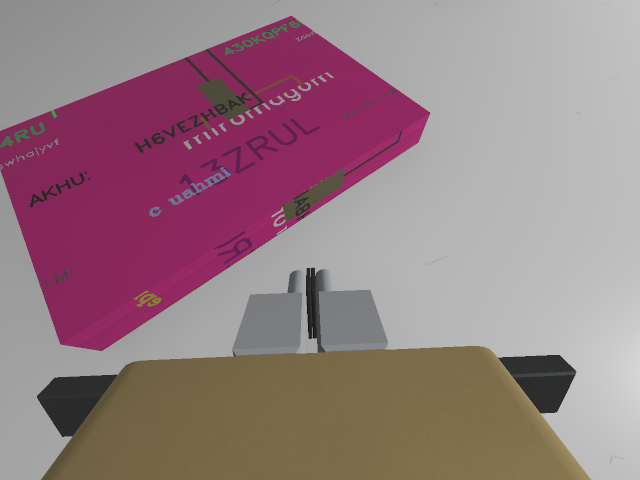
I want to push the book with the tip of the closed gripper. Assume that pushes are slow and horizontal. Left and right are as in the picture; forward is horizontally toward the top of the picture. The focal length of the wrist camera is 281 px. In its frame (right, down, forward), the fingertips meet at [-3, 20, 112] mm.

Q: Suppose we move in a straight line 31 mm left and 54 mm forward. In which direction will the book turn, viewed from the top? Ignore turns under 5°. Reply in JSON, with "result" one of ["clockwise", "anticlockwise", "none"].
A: {"result": "none"}
